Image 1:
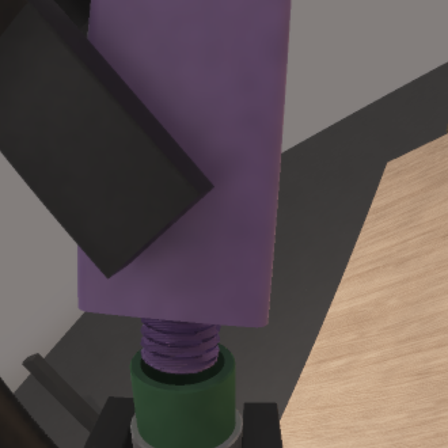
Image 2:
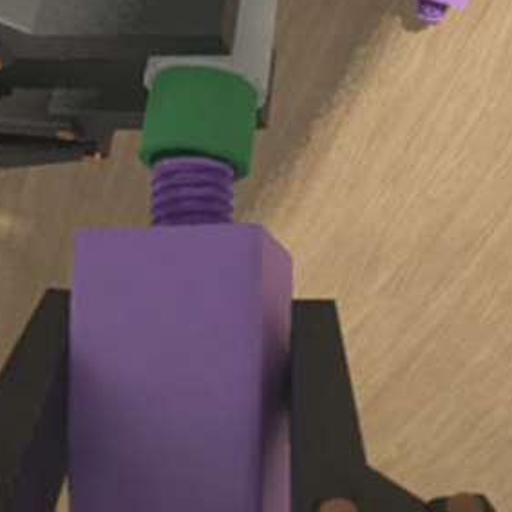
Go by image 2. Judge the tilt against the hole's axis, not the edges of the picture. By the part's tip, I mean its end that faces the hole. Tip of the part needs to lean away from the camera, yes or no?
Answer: Yes

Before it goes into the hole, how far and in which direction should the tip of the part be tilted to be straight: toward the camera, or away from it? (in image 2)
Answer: 1.8° away from the camera

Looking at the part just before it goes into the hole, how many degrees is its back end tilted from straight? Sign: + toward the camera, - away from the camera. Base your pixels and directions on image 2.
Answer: -1.8°

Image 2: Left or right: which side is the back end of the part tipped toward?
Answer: Right

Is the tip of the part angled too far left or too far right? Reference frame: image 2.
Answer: Too far left
